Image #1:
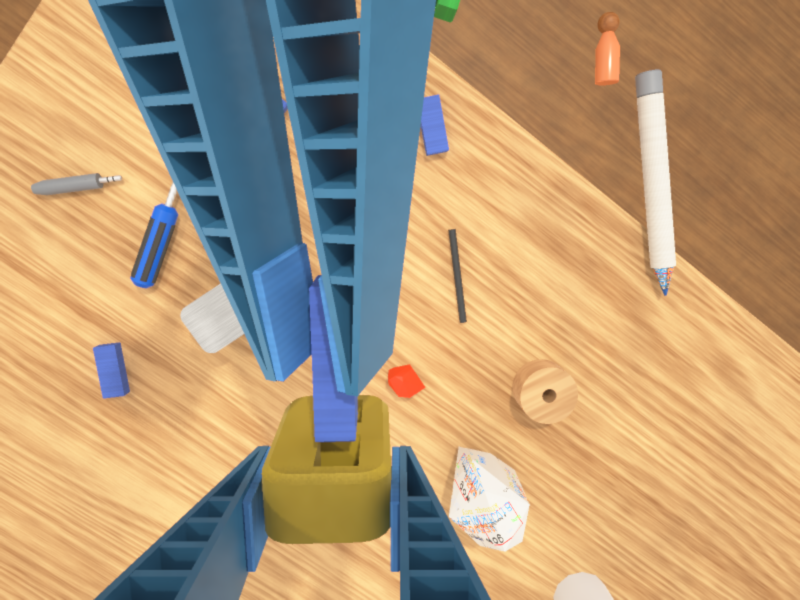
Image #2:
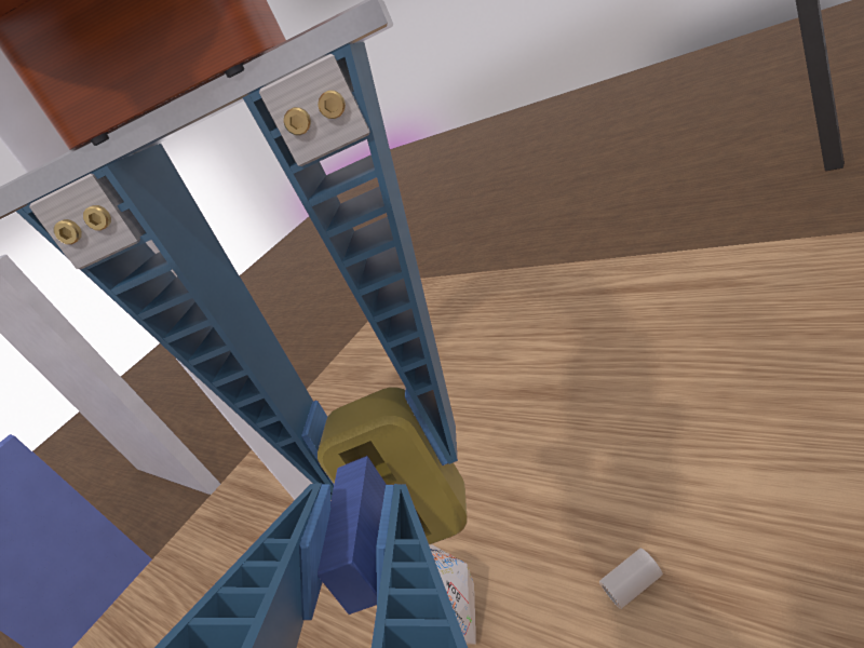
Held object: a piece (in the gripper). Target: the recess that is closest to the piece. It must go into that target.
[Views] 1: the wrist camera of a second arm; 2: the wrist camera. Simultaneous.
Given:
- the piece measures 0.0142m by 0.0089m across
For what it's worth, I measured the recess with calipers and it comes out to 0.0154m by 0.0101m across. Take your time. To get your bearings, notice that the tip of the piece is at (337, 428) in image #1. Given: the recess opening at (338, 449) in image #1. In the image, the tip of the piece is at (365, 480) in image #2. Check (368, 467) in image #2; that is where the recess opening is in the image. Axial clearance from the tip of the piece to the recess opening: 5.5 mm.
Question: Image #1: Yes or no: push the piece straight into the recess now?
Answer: Yes. It's lined up and straight, so push it straight in.
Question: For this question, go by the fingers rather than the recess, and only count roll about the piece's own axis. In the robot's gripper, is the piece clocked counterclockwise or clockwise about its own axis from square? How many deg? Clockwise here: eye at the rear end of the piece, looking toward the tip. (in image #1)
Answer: counterclockwise, 27 degrees
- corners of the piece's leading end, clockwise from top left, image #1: (321, 415), (357, 415), (355, 442), (314, 442)
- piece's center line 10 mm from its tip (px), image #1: (336, 387)
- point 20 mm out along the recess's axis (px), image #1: (336, 368)
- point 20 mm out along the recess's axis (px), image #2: (360, 520)
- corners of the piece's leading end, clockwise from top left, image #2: (337, 467), (367, 455), (392, 493), (363, 504)
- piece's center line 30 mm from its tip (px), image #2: (352, 571)
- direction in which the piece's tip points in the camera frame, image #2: [0.00, -0.44, 0.90]
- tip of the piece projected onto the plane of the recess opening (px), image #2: (367, 466)
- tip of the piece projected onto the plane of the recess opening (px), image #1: (338, 450)
